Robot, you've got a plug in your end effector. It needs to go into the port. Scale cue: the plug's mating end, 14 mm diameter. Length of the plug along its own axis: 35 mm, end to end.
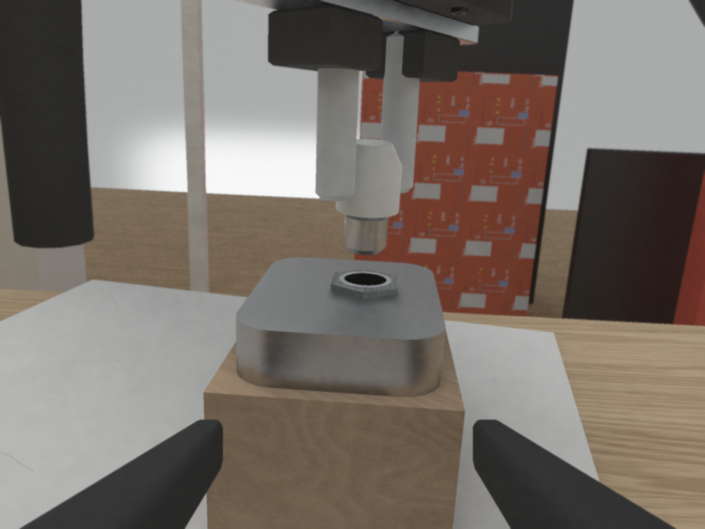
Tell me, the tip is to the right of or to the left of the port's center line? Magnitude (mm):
Left, 0.7 mm
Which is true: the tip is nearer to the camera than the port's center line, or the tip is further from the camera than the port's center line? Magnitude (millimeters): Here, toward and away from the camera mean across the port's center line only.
Nearer, 0.5 mm
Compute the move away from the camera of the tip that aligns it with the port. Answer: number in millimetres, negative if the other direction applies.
0.5
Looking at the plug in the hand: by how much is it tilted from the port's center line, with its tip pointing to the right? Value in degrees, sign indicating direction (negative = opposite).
-1
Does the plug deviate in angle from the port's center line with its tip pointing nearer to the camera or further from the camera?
Further
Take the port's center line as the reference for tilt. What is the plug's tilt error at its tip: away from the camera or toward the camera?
The tip is off by 4° away from the camera.
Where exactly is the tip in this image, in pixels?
(364, 250)
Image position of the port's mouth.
(365, 279)
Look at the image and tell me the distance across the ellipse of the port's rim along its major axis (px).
43 px
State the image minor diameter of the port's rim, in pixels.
13 px
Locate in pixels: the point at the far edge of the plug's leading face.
(365, 245)
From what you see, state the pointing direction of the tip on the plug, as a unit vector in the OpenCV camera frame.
[-0.05, 0.94, 0.35]
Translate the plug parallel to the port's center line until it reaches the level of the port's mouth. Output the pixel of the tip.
(363, 279)
